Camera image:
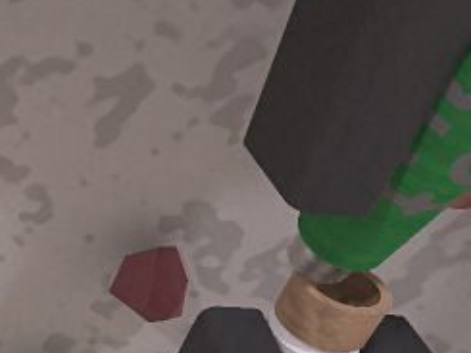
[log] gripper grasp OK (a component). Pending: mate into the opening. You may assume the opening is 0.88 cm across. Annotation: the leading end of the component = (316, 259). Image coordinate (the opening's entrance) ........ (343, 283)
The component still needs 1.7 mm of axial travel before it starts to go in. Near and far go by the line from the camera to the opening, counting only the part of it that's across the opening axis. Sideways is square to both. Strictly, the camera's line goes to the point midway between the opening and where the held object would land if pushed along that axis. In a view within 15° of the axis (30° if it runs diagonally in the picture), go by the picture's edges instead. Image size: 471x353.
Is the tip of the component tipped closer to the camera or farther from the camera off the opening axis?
farther
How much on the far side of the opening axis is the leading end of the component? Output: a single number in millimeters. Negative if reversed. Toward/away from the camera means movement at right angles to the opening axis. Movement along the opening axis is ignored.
0.0
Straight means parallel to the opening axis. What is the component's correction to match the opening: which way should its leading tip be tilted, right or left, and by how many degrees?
Right, 11 degrees
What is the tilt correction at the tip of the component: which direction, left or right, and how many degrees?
Right, 11°
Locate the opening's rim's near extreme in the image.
(334, 300)
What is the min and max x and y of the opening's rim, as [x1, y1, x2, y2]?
[306, 261, 380, 307]
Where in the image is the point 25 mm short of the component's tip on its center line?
(452, 127)
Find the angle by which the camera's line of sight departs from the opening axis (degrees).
59°
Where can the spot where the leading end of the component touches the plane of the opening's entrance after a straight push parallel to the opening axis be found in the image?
(310, 269)
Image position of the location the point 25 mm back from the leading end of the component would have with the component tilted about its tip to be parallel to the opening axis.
(419, 80)
